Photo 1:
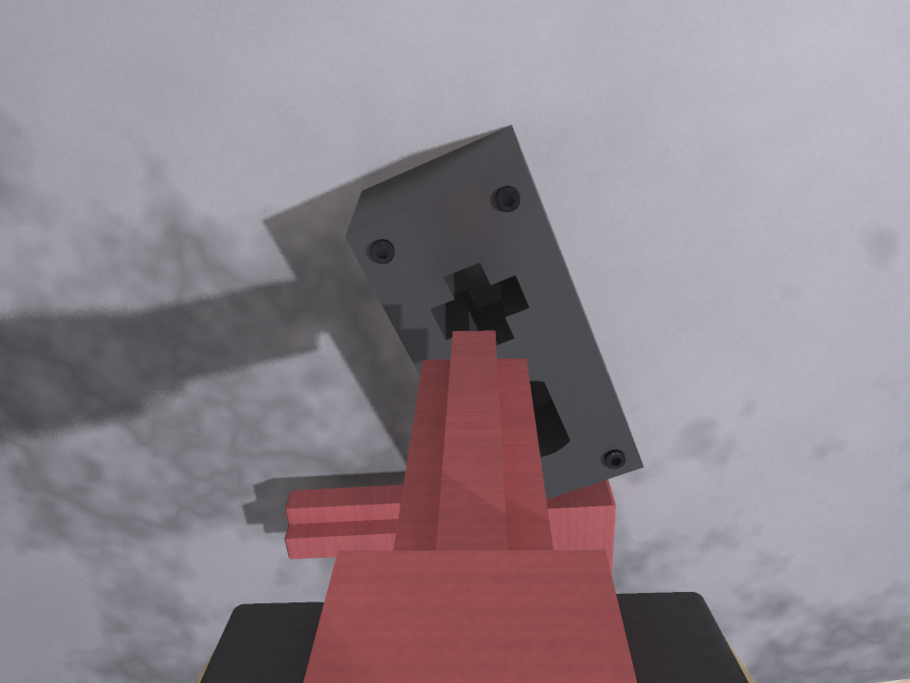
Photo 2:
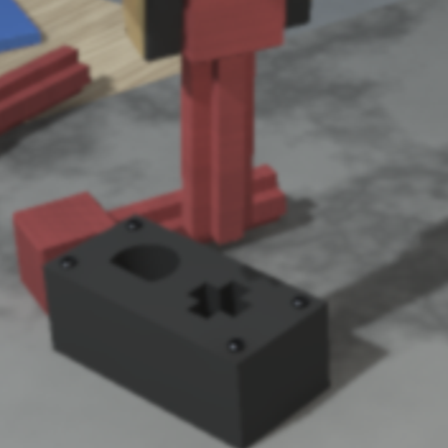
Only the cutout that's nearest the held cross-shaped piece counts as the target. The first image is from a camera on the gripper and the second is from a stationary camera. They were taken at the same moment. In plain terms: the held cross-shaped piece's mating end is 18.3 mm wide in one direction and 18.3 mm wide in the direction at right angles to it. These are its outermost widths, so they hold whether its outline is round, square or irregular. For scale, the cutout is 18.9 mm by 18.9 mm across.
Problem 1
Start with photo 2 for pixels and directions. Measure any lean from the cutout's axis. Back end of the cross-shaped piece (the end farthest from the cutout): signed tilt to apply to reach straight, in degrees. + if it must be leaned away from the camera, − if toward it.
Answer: 3.3°

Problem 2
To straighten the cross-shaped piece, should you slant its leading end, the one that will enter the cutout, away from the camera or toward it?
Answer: toward

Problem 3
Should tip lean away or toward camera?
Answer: toward

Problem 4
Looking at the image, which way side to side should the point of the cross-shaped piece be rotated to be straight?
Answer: Right

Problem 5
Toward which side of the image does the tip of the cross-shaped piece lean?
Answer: Left

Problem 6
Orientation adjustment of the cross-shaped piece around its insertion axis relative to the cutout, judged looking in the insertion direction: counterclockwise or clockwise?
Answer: counterclockwise

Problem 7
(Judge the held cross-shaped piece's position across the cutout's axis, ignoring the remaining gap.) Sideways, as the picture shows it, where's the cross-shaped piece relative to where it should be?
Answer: Too far right

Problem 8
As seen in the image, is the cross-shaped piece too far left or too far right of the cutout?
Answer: Too far right

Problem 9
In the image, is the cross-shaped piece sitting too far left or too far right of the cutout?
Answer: Right

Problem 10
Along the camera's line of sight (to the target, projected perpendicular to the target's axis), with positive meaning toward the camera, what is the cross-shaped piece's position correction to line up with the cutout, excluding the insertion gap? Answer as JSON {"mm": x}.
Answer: {"mm": 2.7}

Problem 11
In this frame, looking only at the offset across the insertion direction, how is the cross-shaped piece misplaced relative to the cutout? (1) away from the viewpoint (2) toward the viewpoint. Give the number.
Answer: 1
